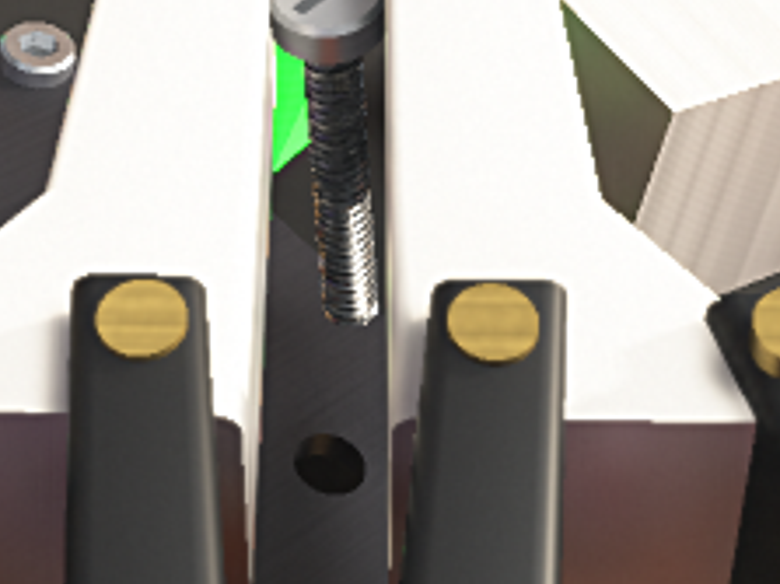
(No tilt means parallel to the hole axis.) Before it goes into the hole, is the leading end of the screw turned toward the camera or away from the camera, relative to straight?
away
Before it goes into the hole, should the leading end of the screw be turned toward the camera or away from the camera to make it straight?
toward
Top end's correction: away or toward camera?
away
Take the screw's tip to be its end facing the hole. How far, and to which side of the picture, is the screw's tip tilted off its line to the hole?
13° to the right
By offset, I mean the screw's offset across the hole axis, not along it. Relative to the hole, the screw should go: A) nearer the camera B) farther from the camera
A
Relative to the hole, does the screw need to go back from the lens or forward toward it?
Forward toward the lens, 7.2 mm.
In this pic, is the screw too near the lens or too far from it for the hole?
Too far
